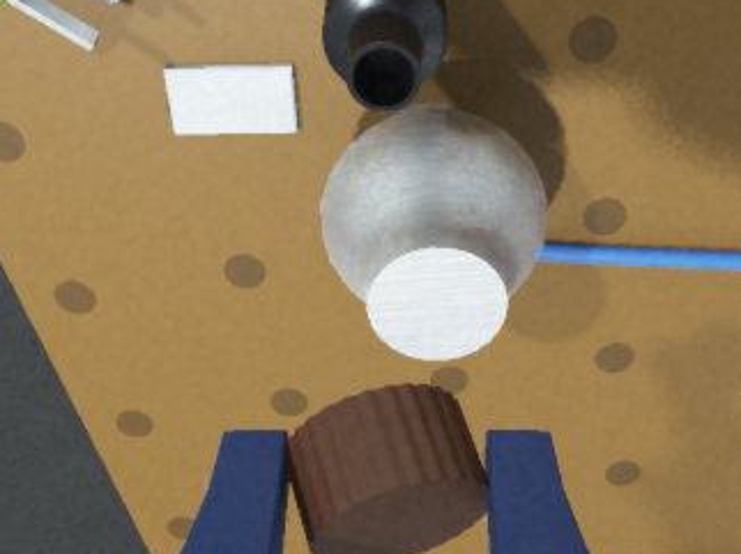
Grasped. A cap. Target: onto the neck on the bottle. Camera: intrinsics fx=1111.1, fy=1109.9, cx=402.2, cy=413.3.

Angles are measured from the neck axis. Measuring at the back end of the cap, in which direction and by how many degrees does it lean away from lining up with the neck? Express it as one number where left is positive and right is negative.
-17.6°

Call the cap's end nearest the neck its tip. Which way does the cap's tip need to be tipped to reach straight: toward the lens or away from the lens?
Away from the lens, by 18.6°.

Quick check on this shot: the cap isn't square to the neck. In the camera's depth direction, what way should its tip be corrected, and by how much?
Away from the camera, 18.6°

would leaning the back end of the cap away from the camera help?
no
